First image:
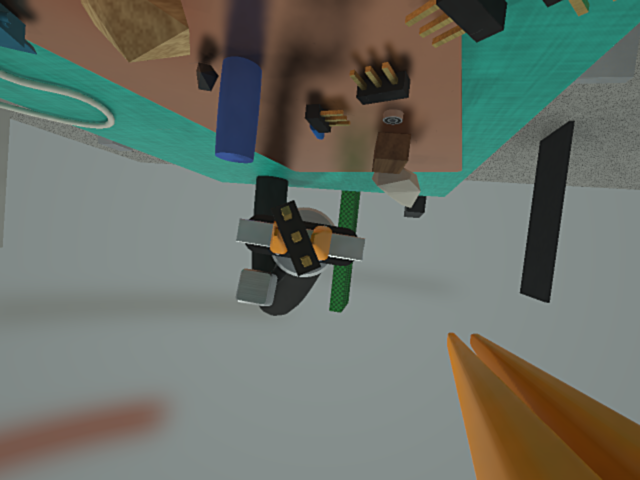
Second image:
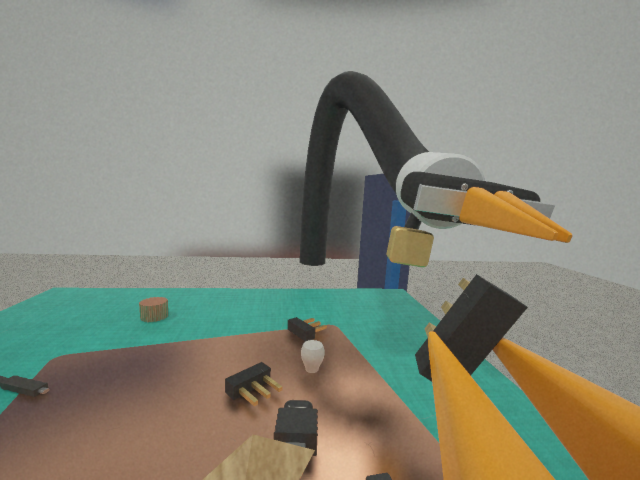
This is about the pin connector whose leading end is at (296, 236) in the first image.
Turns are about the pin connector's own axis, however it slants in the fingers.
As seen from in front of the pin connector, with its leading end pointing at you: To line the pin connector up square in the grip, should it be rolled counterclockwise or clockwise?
clockwise

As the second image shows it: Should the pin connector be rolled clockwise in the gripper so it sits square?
no
